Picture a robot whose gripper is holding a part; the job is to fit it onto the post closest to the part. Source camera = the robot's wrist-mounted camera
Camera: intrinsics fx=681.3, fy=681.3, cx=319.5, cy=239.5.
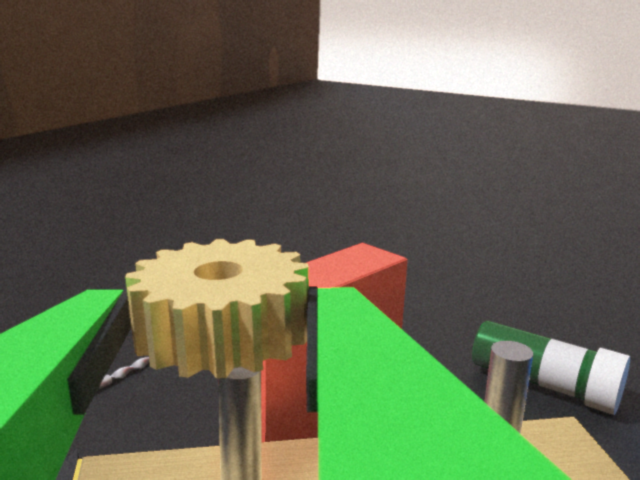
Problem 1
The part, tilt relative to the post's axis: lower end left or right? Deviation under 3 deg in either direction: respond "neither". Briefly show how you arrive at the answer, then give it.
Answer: Lower end at (222,331)
10 mm back along its center line: (219,284)
If it were straight, that would be at (221,284)
The difference has a component of 2.1 px left
At about 5.43 px/mm, that's 2.1 / 5.43 = 0.4 mm
Its back end leans asin(0.4 / 10) = 2° that way, so its lower end points right
Answer: neither
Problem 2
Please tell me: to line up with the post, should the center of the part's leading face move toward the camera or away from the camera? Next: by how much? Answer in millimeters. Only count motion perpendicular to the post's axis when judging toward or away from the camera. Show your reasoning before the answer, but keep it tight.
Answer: Lower end at (222,331), post at (239,367)
Gap along the axis ≈ 9.6 mm
Pushed straight on, it lands at (223,375)
Its miss has a component of 7.5 px toward the camera
Scale that way ≈ 2.65 px/mm
Offset = 7.5 / 2.65 = 2.8 mm
Answer: Away, 2.8 mm
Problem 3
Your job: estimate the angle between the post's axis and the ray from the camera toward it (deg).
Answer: 59 deg
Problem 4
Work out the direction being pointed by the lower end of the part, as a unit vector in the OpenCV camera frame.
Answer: [0.01, 0.94, 0.35]
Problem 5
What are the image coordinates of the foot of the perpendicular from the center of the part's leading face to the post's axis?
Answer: (239,324)
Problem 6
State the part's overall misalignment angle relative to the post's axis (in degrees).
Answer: 2 deg
